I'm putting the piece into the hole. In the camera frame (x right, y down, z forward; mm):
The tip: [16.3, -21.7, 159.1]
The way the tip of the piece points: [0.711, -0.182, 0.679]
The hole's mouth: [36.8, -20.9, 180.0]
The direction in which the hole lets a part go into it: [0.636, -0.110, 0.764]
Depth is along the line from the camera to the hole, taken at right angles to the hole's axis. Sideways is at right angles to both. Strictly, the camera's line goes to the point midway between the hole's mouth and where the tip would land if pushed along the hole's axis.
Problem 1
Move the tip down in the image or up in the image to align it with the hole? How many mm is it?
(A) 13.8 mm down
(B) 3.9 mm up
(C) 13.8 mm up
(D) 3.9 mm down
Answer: D
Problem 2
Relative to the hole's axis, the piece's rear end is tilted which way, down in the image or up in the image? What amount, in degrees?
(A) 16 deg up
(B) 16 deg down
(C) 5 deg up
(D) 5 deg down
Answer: D
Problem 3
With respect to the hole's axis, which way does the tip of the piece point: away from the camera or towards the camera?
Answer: Towards
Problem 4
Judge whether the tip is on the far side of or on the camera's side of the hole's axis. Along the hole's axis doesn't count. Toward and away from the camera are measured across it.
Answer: Far side
